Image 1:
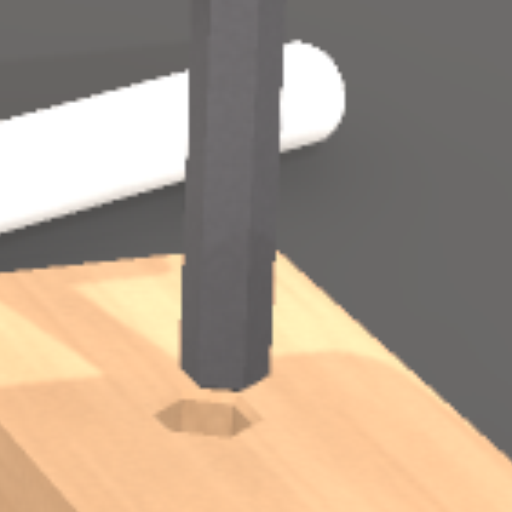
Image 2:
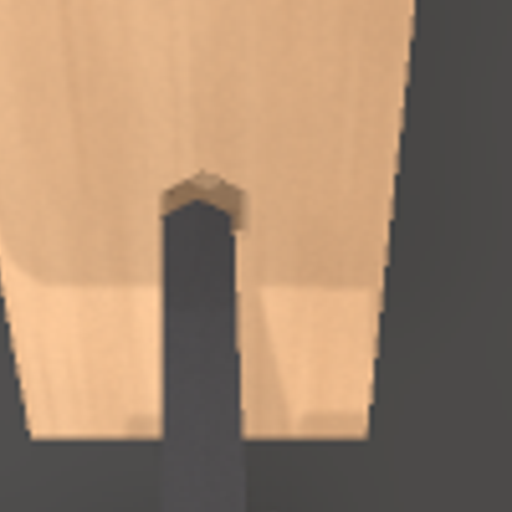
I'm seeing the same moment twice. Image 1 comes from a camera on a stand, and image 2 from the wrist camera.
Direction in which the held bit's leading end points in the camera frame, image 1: [0.03, 0.93, 0.36]
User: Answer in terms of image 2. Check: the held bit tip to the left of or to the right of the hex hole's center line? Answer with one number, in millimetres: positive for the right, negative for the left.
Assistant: -1
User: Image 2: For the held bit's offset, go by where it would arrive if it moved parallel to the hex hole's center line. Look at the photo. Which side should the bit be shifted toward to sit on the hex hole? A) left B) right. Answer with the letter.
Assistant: B
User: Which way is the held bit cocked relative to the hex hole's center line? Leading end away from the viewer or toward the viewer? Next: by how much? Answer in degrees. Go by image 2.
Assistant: 0 deg
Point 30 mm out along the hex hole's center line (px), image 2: [197, 484]
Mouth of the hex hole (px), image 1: [204, 412]
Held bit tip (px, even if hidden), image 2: [197, 228]
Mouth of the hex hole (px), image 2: [205, 215]
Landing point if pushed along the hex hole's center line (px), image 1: [220, 421]
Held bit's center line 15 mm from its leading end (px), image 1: [231, 194]
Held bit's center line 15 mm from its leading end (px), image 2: [200, 357]
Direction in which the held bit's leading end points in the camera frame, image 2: [-0.02, -0.82, 0.57]
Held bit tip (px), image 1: [224, 375]
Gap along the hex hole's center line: 4 mm
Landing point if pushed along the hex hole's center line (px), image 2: [198, 198]
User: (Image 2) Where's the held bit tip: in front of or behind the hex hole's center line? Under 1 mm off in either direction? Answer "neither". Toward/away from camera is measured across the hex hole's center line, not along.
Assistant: In front
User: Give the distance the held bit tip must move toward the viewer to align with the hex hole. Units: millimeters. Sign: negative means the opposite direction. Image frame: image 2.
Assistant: -2
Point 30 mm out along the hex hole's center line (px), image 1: [231, 45]
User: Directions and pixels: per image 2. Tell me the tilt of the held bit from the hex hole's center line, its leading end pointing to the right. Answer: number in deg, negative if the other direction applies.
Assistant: -2
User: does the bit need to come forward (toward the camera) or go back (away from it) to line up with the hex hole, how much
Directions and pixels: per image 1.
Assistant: back, 1 mm
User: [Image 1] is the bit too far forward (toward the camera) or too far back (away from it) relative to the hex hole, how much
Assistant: too far forward, 1 mm
